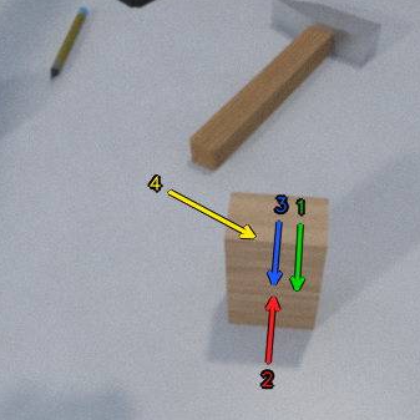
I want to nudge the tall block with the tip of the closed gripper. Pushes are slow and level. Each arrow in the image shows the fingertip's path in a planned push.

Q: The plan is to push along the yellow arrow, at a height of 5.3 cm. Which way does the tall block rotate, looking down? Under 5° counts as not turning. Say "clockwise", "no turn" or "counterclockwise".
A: no turn

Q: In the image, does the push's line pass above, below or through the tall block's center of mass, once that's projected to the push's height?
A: Through it

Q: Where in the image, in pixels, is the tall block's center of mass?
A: (275, 265)

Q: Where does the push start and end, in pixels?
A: From (170, 192) to (252, 236)
